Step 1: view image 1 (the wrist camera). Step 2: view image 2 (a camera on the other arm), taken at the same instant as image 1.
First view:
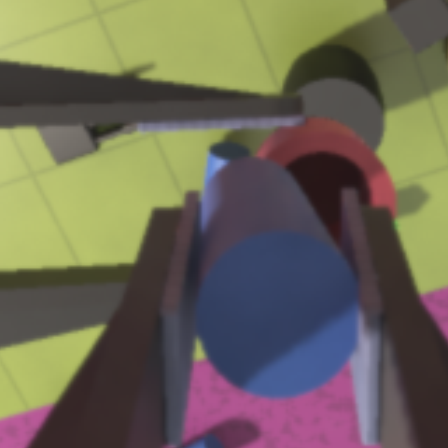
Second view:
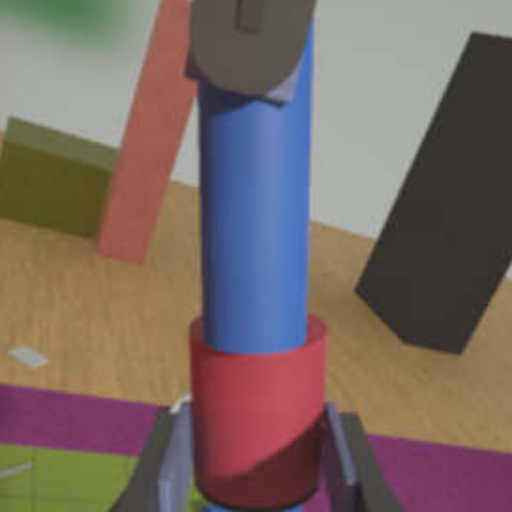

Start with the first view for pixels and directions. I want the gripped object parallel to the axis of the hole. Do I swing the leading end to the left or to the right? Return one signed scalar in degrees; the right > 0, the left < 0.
3.7
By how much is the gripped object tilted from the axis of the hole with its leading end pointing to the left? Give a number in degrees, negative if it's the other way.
3.7
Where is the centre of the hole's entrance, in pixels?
[322, 206]
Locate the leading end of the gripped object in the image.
[251, 207]
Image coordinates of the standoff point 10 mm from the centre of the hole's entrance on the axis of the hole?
[325, 215]
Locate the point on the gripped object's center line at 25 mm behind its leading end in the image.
[258, 235]
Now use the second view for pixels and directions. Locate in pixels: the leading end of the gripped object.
[254, 337]
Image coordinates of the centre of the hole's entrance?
[258, 326]
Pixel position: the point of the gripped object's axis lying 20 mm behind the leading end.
[254, 224]
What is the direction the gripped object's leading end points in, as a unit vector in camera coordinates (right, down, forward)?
[-0.01, 0.96, 0.28]
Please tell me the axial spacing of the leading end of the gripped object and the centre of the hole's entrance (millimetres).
2.6
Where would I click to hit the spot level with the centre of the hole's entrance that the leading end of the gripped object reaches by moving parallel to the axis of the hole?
[254, 350]
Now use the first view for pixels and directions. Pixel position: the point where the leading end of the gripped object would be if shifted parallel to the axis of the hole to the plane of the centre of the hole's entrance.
[251, 204]
